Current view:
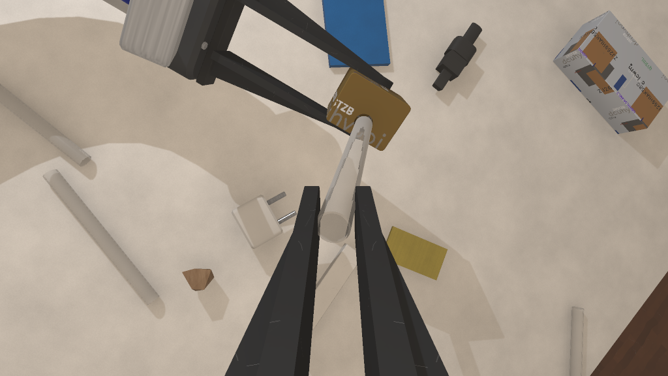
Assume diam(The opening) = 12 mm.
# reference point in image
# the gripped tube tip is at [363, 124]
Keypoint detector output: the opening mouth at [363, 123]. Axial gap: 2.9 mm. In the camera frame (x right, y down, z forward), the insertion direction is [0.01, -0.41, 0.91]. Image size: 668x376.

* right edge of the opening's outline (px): [372, 123]
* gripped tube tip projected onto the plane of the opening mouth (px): [363, 123]
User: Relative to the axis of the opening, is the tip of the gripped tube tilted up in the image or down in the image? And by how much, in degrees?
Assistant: down, 1°
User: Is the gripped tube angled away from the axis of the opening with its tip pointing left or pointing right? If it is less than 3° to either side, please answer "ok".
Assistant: right
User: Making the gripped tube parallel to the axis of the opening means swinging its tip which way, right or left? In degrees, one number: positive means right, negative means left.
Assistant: -8
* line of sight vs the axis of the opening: 15°
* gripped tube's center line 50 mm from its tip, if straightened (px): [370, 150]
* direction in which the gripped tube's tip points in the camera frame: [0.15, -0.40, 0.91]
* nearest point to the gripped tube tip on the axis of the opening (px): [363, 124]
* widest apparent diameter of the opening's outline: 19 px
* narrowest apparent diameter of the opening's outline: 18 px
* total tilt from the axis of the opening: 8°
